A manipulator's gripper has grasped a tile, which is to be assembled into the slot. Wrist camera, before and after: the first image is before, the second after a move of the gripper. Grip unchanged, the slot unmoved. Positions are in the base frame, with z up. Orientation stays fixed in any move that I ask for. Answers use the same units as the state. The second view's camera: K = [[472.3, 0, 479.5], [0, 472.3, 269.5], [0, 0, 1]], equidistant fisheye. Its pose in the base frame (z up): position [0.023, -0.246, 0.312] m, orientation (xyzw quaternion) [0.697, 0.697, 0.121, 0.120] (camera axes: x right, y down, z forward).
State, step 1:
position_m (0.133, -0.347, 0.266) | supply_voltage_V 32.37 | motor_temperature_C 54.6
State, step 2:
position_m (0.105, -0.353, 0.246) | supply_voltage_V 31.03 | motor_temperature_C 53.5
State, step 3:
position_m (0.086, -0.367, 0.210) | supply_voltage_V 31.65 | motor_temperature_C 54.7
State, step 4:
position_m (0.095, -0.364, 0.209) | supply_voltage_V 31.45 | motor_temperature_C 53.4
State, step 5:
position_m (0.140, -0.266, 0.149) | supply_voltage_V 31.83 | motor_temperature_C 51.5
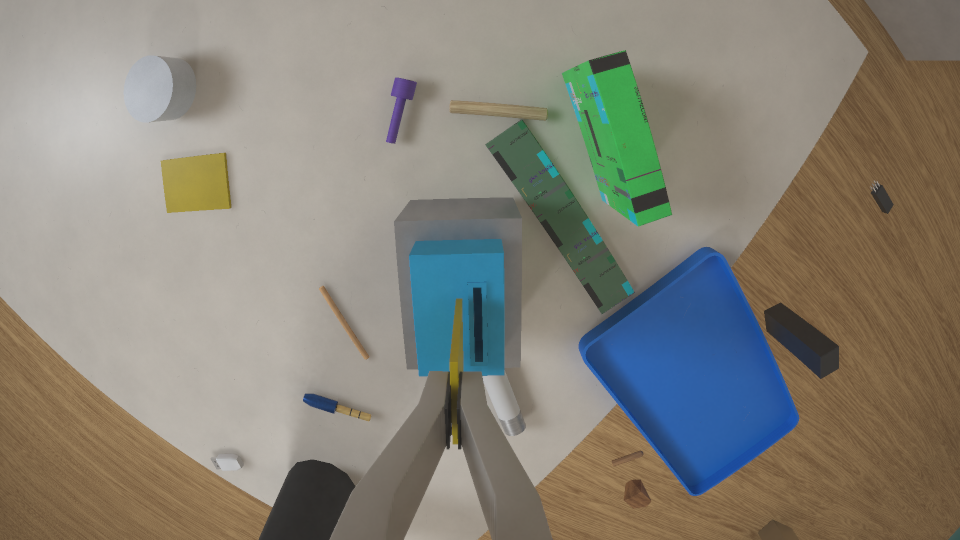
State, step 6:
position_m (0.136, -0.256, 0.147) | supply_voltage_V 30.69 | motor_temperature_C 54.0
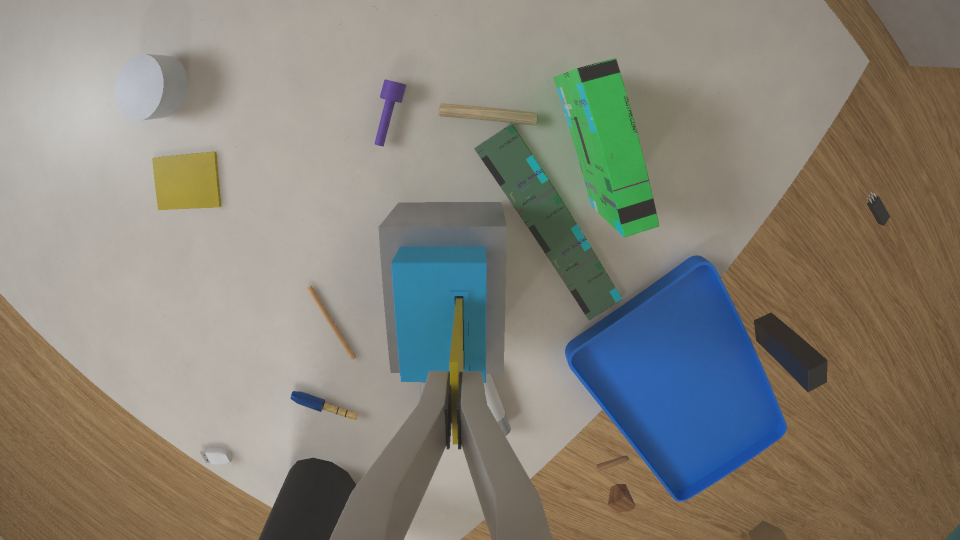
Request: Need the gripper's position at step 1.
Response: (0.133, -0.347, 0.266)
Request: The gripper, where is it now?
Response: (0.136, -0.256, 0.147)
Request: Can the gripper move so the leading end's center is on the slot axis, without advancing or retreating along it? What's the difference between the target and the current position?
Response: (0.000, 0.000, 0.000)
